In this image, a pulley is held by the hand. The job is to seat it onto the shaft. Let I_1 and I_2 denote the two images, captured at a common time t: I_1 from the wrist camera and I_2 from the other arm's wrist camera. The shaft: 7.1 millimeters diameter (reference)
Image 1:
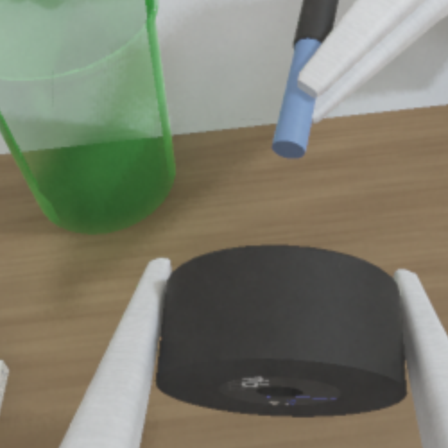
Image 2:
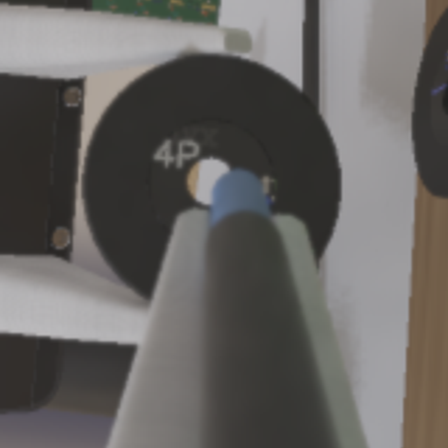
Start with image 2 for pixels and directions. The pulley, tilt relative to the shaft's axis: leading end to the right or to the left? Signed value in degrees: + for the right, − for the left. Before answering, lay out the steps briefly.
Leading end at (211, 183)
10 mm back along its center line: (210, 182)
If it were straight, that would be at (211, 172)
The difference has a component of 0.6 px to the left
At about 5.95 px/mm, that's 0.6 / 5.95 = 0.1 mm
Its back end leans asin(0.1 / 10) = 1° that way, so its leading end points to the right
So: 1
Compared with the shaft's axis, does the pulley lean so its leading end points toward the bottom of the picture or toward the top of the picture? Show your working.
Leading end at (211, 183)
10 mm back along its center line: (210, 182)
If it were straight, that would be at (211, 172)
The difference has a component of 10.0 px toward the bottom of the picture
At about 5.94 px/mm, that's 10.0 / 5.94 = 1.7 mm
Its back end leans asin(1.7 / 10) = 10° that way, so its leading end points toward the top of the picture
So: Up
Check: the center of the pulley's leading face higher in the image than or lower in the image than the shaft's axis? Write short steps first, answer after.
Leading end at (211, 183), shaft at (238, 196)
Gap along the axis ≈ 30.9 mm
Pushed straight on, it lands at (211, 227)
Its miss has a component of 31.4 px toward the bottom of the picture
Scale that way ≈ 7.6 px/mm
Offset = 31.4 / 7.6 = 4.1 mm
So: Lower
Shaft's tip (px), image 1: (288, 149)
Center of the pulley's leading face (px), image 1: (281, 289)
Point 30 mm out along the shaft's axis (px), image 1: (258, 285)
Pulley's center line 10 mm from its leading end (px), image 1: (280, 344)
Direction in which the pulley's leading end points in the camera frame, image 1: [0.05, -0.83, 0.55]
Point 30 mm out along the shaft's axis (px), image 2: (233, 158)
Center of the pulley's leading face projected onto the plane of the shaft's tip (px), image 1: (310, 145)
